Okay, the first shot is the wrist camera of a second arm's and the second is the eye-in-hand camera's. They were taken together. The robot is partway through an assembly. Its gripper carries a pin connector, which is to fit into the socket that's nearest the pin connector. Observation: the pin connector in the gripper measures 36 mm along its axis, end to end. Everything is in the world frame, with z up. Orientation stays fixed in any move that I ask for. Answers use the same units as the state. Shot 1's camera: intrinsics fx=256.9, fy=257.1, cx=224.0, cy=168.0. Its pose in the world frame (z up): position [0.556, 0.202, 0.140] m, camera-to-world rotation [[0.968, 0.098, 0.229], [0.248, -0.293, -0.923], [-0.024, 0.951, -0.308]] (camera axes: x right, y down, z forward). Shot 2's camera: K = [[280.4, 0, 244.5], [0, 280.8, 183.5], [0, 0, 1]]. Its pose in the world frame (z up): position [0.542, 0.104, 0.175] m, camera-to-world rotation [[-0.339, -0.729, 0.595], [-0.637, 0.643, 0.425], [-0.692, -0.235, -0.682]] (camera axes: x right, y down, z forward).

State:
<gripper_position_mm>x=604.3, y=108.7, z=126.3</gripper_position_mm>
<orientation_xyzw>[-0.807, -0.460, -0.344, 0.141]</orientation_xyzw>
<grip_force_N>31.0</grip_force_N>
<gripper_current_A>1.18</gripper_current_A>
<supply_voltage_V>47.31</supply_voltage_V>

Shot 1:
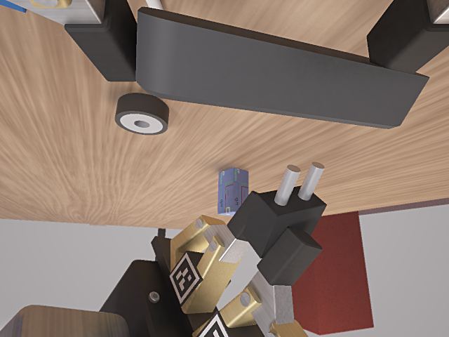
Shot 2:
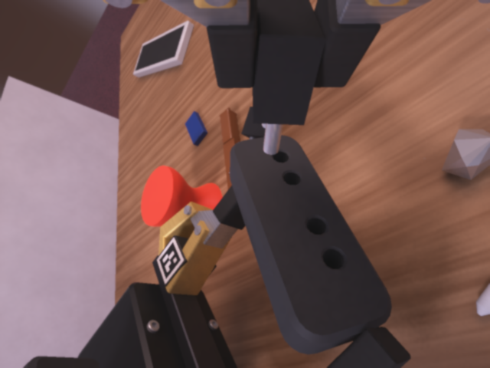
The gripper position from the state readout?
x=604.3, y=108.7, z=126.3
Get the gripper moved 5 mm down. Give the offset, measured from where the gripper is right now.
x=0.0, y=0.0, z=-5.0
